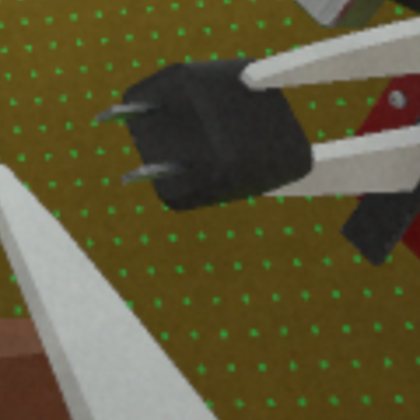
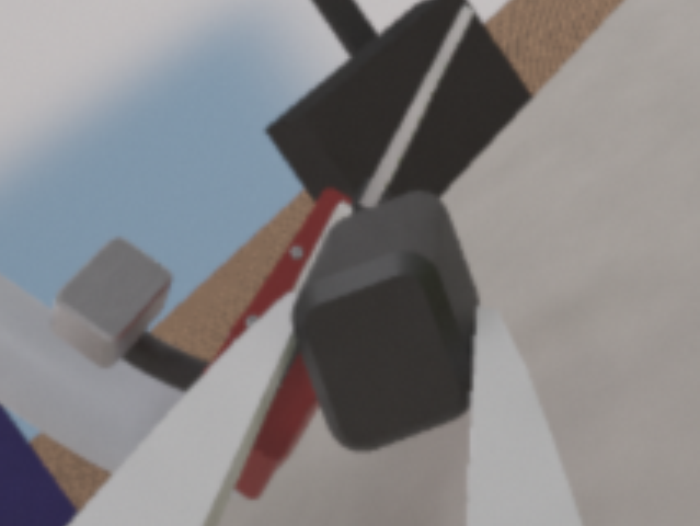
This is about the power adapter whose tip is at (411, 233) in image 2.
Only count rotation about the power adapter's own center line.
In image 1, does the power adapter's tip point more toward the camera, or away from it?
Toward

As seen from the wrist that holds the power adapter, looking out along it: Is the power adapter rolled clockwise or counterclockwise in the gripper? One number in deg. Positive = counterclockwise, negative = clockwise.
25

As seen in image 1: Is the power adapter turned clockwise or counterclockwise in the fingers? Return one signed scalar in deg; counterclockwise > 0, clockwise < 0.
-25

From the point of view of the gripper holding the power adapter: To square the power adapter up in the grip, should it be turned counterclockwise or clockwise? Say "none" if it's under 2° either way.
Clockwise

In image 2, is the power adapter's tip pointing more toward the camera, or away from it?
Away
